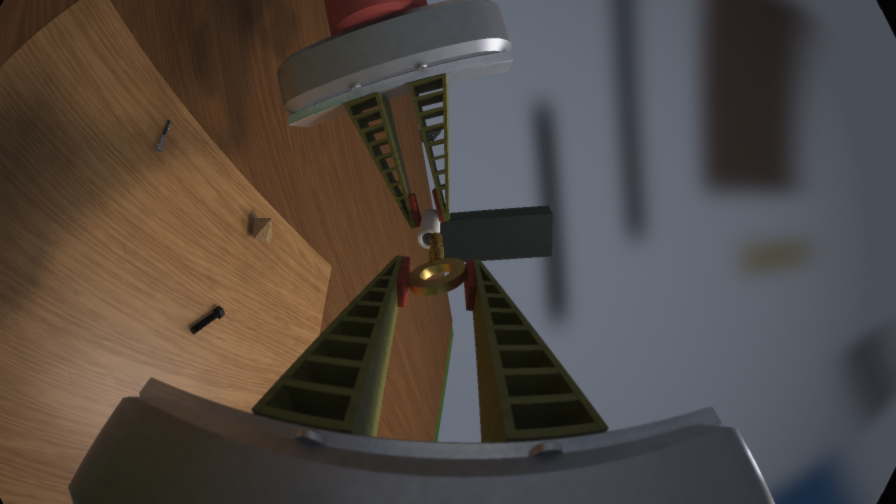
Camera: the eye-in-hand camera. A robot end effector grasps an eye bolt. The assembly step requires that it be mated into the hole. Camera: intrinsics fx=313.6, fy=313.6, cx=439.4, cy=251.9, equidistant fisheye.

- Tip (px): (436, 237)
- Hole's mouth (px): (428, 239)
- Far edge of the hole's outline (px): (427, 245)
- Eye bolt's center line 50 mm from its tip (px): (437, 288)
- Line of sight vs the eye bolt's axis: 19°
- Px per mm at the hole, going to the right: 2.0
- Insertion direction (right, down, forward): [0.02, -0.50, 0.87]
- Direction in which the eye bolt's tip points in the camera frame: [-0.02, -0.37, 0.93]
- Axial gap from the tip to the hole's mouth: 2.9 mm
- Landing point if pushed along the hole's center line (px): (436, 235)
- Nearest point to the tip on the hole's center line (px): (428, 242)

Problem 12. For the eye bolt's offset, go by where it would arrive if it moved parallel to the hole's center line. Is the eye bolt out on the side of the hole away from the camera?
No

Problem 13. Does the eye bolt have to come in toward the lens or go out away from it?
out

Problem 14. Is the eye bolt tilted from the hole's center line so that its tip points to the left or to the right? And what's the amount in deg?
Left, 2°

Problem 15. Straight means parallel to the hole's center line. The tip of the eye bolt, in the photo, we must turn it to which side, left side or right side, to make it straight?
right

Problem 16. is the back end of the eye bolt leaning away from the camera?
no

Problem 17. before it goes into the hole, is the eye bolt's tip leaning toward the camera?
no
